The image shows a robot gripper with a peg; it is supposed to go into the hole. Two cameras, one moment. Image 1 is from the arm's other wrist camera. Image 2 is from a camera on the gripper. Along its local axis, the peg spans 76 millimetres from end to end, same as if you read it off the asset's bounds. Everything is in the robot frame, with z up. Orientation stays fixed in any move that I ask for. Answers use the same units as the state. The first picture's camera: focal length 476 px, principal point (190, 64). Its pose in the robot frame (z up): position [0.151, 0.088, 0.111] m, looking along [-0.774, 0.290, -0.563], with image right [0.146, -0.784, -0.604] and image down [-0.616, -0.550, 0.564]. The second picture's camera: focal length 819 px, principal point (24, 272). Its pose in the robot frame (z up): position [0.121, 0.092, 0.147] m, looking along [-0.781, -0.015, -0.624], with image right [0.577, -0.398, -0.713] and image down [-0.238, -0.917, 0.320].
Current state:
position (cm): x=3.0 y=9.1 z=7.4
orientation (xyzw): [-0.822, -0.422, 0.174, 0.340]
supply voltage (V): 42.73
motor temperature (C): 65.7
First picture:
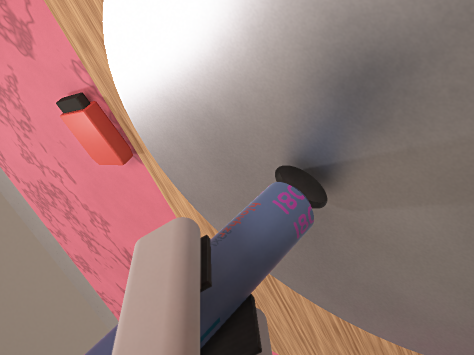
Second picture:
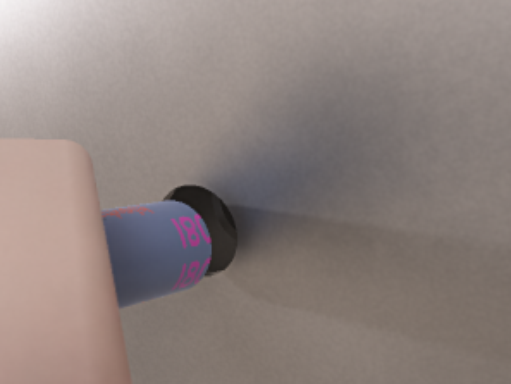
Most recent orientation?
[-0.822, -0.422, 0.174, 0.340]
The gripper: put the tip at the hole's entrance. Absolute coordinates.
x=3.1 y=9.2 z=6.9
